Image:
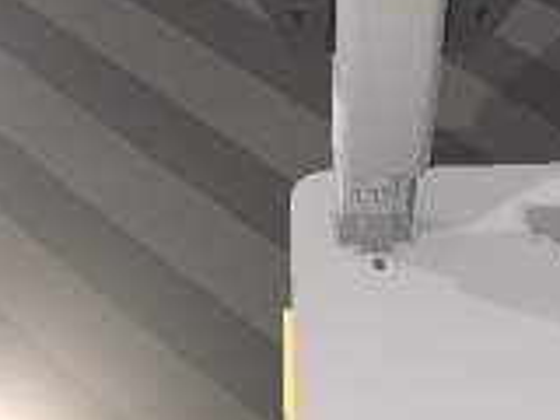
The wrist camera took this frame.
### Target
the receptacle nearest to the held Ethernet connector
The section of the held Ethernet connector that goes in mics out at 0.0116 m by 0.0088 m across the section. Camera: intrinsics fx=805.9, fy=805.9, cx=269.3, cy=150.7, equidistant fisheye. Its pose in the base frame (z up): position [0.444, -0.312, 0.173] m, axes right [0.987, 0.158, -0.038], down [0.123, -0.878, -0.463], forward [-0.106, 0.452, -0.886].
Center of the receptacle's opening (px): (373, 227)
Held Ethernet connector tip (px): (374, 218)
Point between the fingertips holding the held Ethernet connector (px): (385, 41)
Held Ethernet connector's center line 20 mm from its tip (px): (380, 124)
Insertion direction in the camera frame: [0.04, 0.76, 0.64]
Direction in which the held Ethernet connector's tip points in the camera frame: [0.04, 0.76, 0.64]
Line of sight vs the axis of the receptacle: 45°
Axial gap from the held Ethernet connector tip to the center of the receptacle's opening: 2.1 mm
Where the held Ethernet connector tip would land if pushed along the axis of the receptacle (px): (373, 227)

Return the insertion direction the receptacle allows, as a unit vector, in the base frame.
[0.06, -0.37, -0.92]

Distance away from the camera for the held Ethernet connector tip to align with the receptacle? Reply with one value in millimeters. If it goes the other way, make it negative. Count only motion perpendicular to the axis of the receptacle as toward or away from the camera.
0.0

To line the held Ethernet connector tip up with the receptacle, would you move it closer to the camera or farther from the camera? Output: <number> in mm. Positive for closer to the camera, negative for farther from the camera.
0.0

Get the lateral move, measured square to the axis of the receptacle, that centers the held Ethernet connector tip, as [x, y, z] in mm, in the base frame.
[0.0, 0.0, 0.0]

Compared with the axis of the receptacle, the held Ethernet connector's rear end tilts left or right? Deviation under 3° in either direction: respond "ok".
ok
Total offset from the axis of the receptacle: 0.0 mm
